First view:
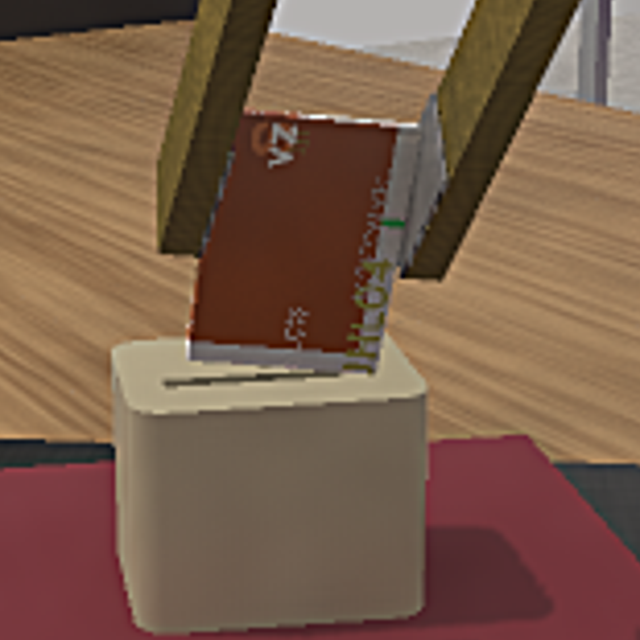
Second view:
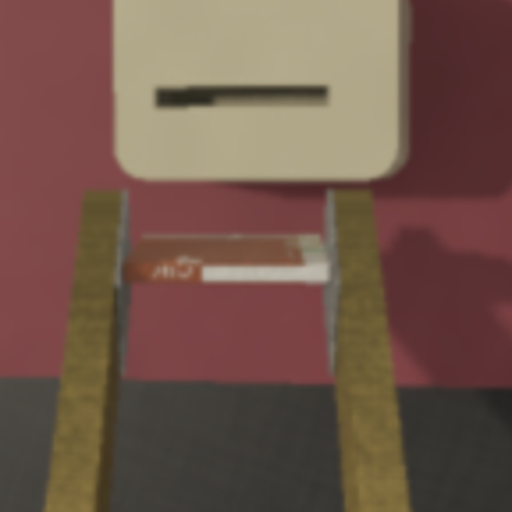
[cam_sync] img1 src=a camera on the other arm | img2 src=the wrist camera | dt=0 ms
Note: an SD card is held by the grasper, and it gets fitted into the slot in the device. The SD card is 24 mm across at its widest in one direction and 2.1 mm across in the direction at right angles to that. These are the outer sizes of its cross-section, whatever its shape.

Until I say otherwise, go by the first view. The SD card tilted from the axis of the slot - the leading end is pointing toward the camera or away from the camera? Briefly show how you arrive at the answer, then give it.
If it were straight, the SD card would be seen about 71° from end-on
It's seen about 69° from end-on
Its back end leans 71 - 69 = 2° toward the camera, so its leading end points away from the camera
Final answer: away
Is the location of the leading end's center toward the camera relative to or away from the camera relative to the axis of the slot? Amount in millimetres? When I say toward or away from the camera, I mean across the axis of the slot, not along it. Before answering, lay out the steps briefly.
Leading end at (280, 365), slot at (254, 378)
Gap along the axis ≈ 8.5 mm
Pushed straight in, it lands at (280, 428)
Its miss has a component of 50.9 px toward the camera
Scale that way ≈ 2.57 px/mm
Offset = 50.9 / 2.57 = 19.8 mm
Final answer: toward, 19.8 mm
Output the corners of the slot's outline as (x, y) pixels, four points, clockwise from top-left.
(162, 380), (342, 368), (346, 375), (165, 387)
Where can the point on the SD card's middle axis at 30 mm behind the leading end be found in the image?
(318, 133)
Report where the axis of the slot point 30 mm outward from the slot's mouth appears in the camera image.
(252, 163)
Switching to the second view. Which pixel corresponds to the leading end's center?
(230, 241)
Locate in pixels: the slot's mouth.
(240, 96)
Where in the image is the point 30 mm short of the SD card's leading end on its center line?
(226, 271)
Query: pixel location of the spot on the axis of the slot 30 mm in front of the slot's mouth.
(202, 85)
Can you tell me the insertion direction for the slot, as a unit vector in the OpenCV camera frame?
[0.16, -0.08, 0.98]
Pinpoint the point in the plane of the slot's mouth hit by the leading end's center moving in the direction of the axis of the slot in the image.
(240, 238)
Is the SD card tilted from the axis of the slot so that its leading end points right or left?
left
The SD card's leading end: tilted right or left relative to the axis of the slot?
left
